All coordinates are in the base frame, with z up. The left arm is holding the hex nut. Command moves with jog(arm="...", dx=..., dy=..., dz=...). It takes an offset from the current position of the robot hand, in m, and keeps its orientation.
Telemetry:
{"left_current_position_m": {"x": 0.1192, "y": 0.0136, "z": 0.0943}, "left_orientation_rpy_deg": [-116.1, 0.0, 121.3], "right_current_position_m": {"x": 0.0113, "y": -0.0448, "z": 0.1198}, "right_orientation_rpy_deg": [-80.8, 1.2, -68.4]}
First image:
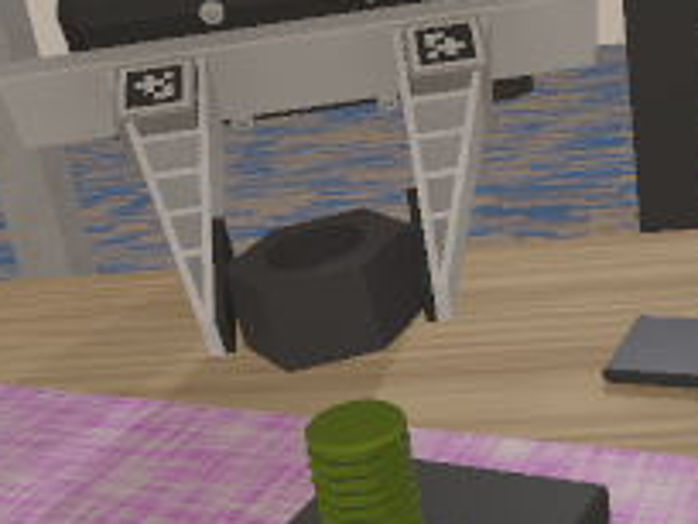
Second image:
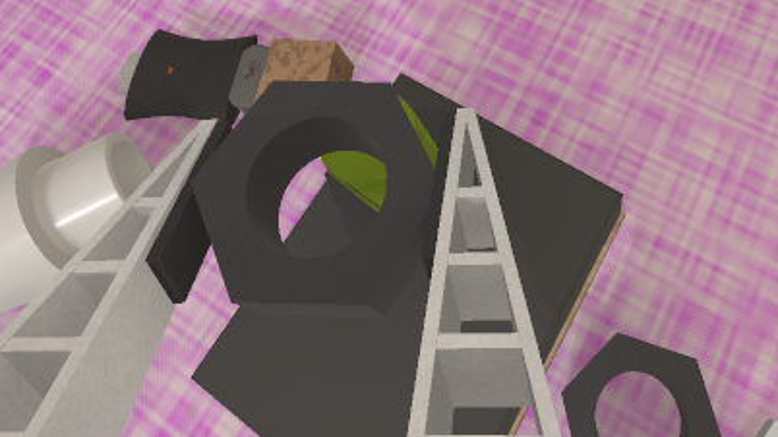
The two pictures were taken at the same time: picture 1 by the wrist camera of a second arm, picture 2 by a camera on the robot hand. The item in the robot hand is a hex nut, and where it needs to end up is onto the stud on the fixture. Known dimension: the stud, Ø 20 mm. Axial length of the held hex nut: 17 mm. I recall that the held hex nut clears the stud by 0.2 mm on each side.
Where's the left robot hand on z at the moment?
0.0943 m
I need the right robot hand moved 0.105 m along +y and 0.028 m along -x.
jog(arm="right", dx=-0.0280, dy=0.1050, dz=0.0000)
